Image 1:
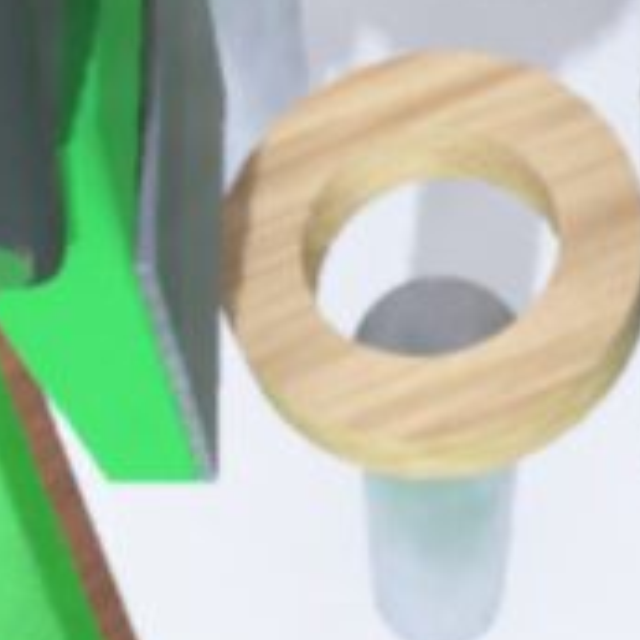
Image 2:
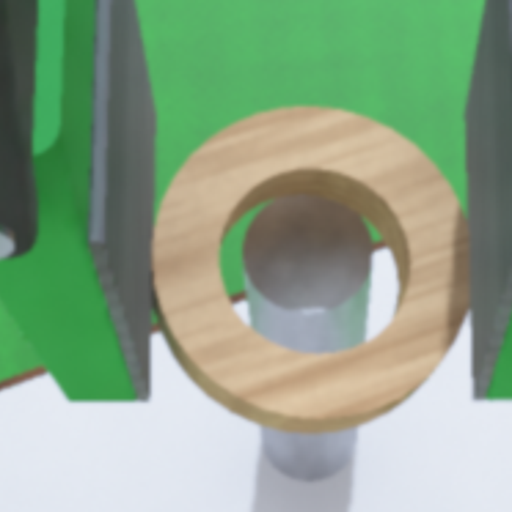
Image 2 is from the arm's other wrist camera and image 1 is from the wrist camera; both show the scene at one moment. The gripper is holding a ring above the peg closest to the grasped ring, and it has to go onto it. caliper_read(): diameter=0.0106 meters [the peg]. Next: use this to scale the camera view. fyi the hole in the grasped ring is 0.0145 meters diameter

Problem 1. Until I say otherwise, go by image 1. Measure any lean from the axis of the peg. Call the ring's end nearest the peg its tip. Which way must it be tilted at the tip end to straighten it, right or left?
left

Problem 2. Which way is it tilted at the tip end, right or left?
right

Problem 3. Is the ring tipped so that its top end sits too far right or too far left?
left

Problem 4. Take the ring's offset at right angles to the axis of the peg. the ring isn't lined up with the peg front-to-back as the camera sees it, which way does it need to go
forward, toward the camera

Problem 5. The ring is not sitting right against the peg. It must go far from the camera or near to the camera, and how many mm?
Near to the camera, by 3.6 mm.

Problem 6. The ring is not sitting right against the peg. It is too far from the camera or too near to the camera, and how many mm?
Too far from the camera, by 3.6 mm.

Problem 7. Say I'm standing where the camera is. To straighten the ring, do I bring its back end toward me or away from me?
Toward

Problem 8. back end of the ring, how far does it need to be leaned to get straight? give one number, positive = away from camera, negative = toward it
-4.9°

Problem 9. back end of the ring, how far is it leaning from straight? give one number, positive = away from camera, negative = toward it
+4.9°
